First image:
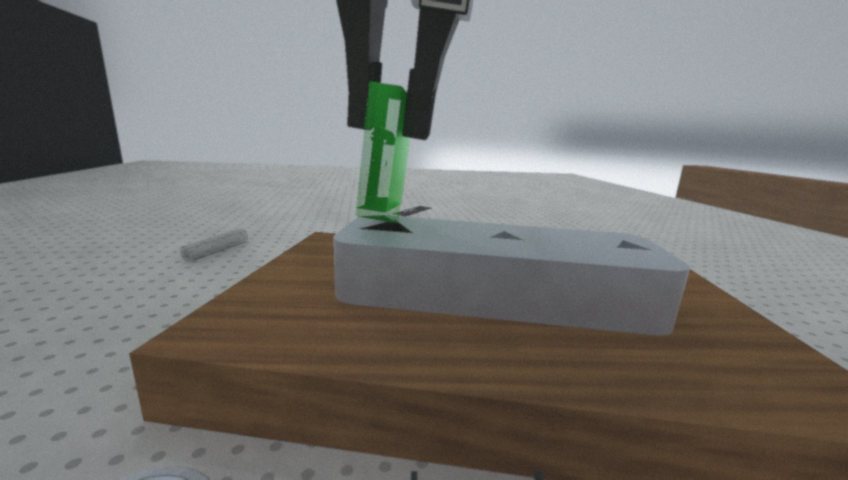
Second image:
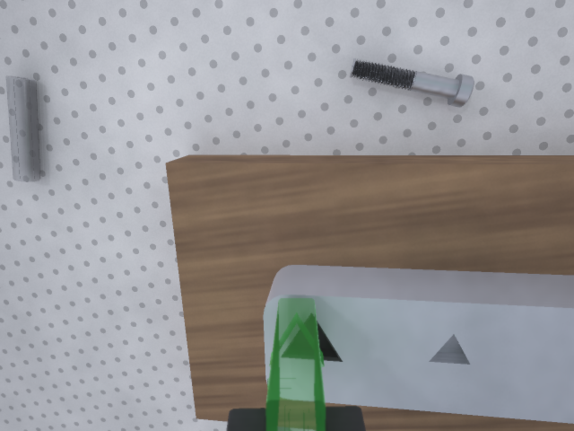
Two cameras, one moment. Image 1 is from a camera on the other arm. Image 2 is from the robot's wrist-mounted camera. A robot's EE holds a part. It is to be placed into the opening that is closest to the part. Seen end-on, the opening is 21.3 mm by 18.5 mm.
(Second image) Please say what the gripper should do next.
Swing the part's tail end 5 degrees left and 6 degrees farther from the camera, pivoting on its tip. Move the part 5.8 mm right and 3.7 mm farther from the camera. Then slide it straight in.
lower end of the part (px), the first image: [379, 218]
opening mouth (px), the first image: [389, 226]
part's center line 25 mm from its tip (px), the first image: [386, 163]
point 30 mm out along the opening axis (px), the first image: [390, 159]
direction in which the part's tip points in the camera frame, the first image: [-0.14, 0.97, 0.21]
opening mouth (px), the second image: [311, 344]
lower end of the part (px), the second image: [296, 338]
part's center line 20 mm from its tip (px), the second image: [296, 373]
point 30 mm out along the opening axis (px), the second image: [306, 408]
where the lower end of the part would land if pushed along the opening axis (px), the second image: [297, 334]
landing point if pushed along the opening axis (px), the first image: [379, 223]
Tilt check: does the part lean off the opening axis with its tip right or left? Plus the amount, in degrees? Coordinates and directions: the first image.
6 degrees left
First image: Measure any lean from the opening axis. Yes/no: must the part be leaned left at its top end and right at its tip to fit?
yes
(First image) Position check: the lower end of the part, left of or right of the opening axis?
left
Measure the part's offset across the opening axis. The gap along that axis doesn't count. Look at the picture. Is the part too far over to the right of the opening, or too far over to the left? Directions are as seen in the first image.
left
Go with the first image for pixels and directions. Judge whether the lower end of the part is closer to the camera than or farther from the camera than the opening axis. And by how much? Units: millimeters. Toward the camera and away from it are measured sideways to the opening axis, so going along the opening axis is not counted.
5.4 mm farther
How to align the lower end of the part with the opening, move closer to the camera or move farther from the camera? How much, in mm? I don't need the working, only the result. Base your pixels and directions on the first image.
5.4 mm closer
